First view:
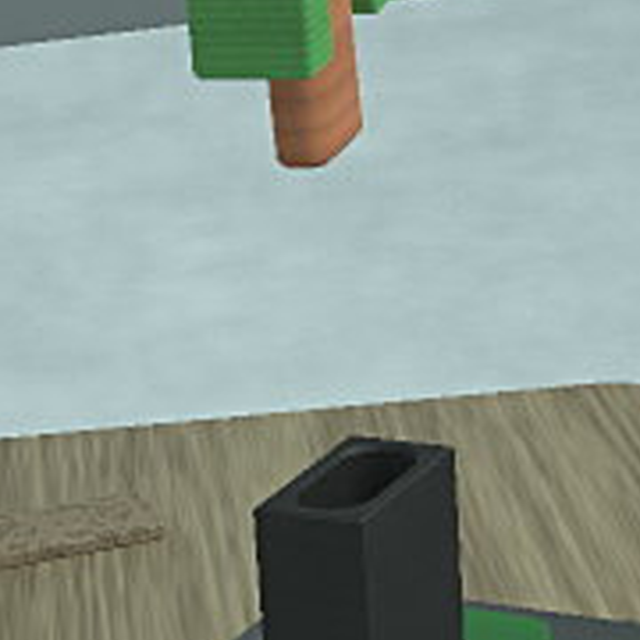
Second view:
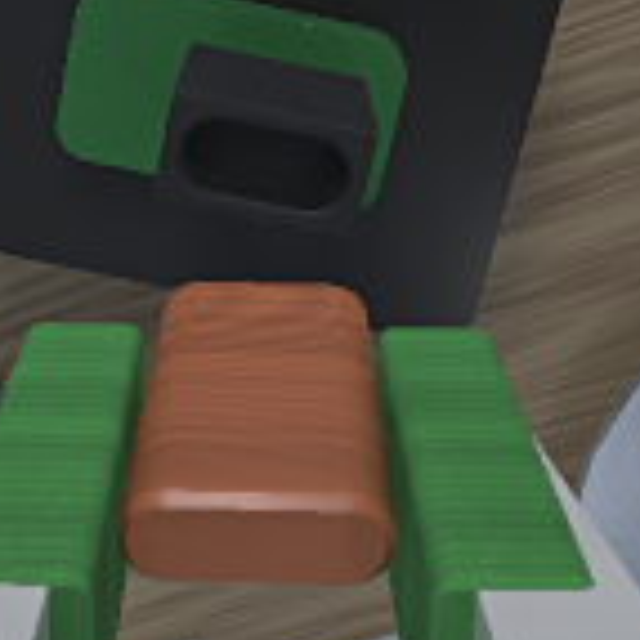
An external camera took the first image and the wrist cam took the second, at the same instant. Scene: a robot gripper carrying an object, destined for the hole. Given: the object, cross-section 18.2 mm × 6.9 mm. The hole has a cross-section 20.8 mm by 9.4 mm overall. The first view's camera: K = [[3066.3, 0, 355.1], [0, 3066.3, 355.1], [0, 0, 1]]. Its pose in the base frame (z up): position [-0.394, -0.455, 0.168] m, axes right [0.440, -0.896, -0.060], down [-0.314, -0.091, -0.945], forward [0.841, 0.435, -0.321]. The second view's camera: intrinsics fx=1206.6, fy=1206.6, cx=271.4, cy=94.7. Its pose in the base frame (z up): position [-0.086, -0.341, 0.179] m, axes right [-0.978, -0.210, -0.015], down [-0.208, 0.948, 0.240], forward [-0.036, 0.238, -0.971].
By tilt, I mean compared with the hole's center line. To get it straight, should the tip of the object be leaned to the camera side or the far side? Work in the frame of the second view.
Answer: Lean it 2° to the far side.
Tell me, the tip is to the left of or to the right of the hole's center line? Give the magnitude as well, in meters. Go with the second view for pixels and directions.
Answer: right, 0.0010 m
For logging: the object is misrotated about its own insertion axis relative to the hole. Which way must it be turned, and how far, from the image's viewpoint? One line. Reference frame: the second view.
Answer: clockwise 11 degrees
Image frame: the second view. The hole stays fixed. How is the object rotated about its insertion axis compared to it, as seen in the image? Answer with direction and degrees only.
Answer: counterclockwise 11 degrees
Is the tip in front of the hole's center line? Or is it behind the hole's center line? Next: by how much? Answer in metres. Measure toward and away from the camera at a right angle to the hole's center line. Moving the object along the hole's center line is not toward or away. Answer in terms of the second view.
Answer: behind, 0.0013 m
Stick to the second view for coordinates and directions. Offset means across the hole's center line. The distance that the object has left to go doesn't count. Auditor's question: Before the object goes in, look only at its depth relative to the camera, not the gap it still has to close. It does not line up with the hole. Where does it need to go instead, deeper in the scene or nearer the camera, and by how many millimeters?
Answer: Nearer the camera, 1.3 mm
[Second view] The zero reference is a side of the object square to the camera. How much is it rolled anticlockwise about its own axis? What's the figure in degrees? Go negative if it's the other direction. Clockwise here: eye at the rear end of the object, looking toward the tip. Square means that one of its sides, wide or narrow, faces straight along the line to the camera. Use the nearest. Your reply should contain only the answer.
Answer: 1
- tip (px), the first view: [321, 149]
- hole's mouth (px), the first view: [355, 475]
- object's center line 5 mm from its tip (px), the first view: [316, 107]
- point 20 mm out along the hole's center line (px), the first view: [345, 316]
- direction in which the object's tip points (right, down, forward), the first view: [0.10, 0.94, 0.31]
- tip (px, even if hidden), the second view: [265, 314]
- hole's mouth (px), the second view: [264, 167]
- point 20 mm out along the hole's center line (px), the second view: [260, 222]
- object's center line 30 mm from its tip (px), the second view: [256, 520]
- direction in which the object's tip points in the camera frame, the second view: [0.01, -0.28, 0.96]
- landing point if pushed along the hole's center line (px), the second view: [272, 177]
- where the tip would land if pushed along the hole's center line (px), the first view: [342, 478]
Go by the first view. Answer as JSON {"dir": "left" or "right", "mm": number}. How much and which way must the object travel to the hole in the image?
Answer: {"dir": "right", "mm": 1.6}
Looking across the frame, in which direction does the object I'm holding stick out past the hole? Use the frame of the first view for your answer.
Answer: To the left.
